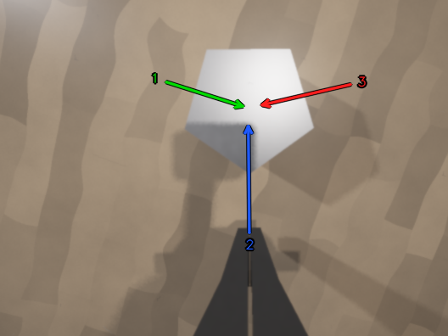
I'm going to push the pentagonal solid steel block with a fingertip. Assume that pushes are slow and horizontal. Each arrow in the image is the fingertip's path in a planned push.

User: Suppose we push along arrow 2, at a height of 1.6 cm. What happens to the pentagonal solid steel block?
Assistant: It slides along with almost no turn.

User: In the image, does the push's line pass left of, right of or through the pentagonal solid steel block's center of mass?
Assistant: Through it

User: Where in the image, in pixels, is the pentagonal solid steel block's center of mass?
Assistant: [248, 107]

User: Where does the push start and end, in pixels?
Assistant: From [249, 232] to [248, 126]
